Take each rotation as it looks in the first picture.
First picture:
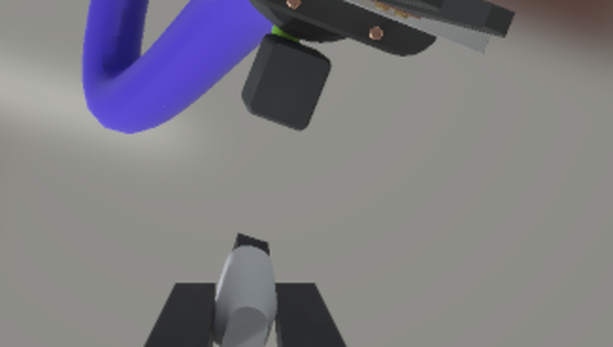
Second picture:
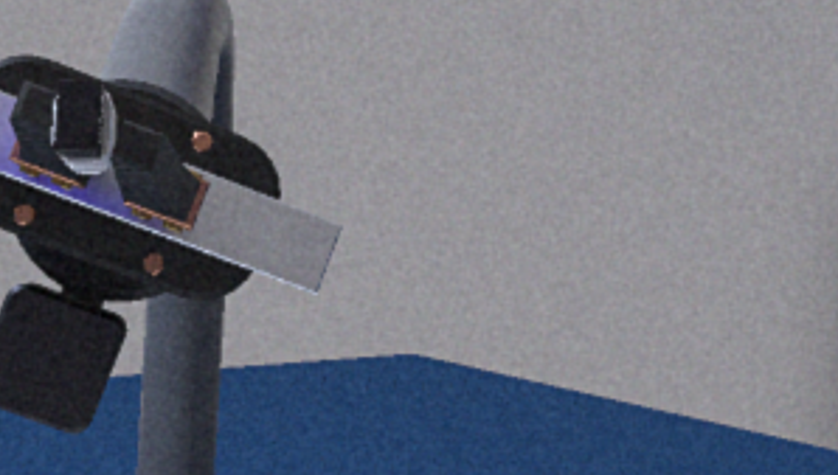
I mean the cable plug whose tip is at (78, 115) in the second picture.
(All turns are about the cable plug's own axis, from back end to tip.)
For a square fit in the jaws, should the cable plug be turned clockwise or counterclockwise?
Counterclockwise
